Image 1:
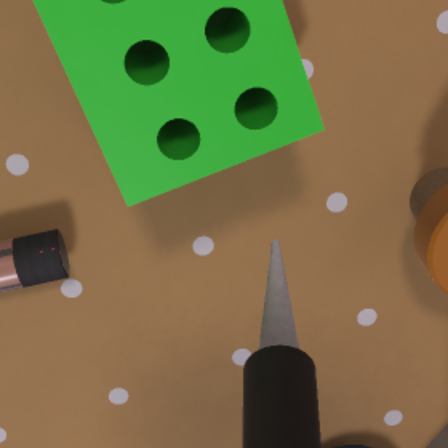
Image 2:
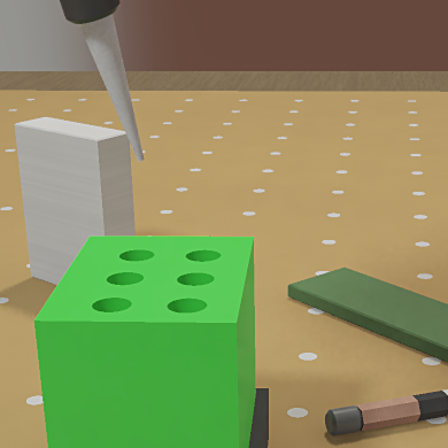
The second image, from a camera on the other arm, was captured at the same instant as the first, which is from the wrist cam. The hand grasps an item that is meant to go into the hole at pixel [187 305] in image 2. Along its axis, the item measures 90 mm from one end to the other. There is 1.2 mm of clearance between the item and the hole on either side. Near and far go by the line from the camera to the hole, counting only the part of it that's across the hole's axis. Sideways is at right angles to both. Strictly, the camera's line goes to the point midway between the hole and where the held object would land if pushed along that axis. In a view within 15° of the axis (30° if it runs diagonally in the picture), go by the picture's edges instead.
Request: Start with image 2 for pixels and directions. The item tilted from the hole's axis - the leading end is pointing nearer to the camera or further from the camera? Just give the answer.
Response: further
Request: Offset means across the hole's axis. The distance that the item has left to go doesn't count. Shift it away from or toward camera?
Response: Away
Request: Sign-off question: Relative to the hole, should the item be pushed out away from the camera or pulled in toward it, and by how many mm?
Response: Out away from the camera, 10.7 mm
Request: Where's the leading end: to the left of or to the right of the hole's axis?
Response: left
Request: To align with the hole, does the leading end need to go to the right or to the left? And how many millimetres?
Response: right, 8.1 mm
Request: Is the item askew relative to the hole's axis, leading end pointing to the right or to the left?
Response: right
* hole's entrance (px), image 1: (256, 108)
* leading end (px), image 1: (275, 242)
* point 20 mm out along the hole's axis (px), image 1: (272, 139)
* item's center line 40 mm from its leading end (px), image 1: (281, 424)
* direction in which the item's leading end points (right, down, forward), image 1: [0.04, -0.62, 0.78]
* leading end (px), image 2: (140, 159)
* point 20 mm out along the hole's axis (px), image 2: (183, 218)
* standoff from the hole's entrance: 35.7 mm
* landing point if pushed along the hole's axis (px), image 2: (150, 326)
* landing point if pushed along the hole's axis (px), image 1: (246, 170)
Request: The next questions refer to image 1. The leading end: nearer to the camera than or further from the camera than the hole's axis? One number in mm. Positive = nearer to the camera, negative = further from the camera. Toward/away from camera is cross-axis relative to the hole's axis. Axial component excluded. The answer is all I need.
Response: -11.4
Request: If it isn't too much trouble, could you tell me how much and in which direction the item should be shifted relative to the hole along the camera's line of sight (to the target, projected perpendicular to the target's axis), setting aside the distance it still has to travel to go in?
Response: 11.4 mm toward the camera
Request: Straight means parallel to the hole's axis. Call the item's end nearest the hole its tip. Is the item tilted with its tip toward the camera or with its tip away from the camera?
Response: It's tilted 9° with its tip toward the camera.
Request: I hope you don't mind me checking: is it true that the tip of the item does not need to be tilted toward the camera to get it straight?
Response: Yes
